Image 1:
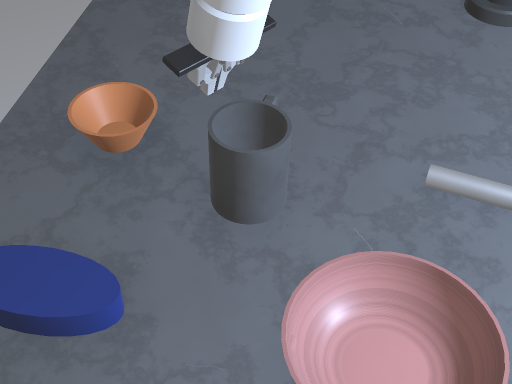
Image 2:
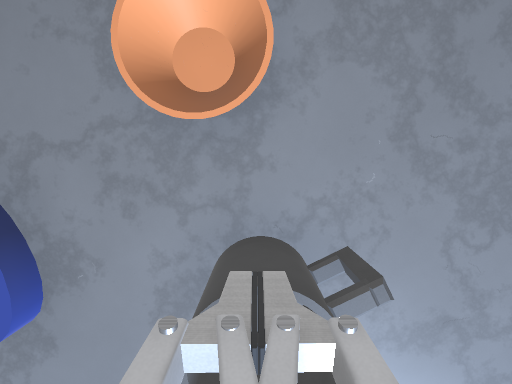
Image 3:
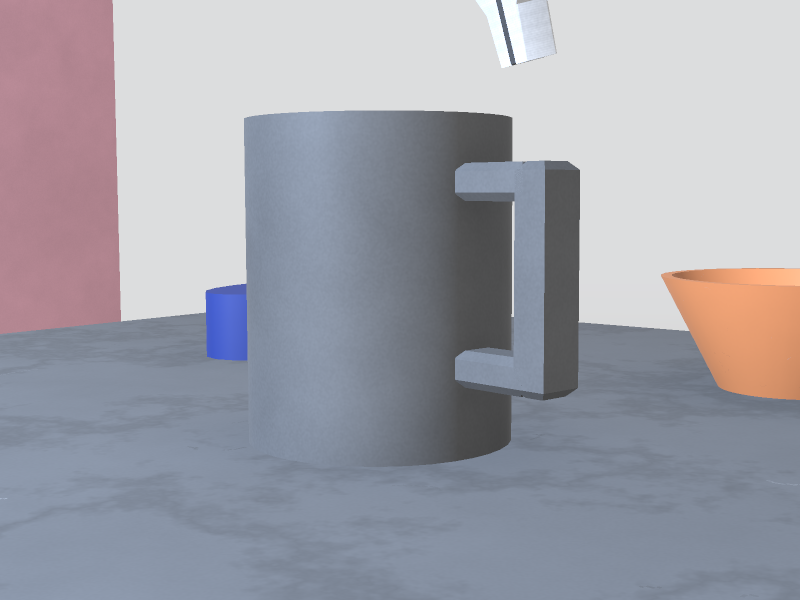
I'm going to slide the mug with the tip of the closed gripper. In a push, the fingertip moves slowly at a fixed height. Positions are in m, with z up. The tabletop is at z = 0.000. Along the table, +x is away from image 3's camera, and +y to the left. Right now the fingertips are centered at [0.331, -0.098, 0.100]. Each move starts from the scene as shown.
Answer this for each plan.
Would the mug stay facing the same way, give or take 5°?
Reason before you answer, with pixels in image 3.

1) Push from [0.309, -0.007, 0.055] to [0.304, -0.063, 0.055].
Center of mass: [395, 302]
Path: [181, 233] to [402, 233]
Looking along the push, its line passes 0.008 m right of the center of mass.
Pushing on the right turns it counterclockwise.
Answer: No.

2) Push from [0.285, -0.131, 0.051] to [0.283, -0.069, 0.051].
Center of mass: [395, 302]
Path: [691, 251] to [427, 252]
Looking along the push, its line passes 0.029 m left of the center of mass.
Pushing on the left turns it clockwise.
Answer: No.
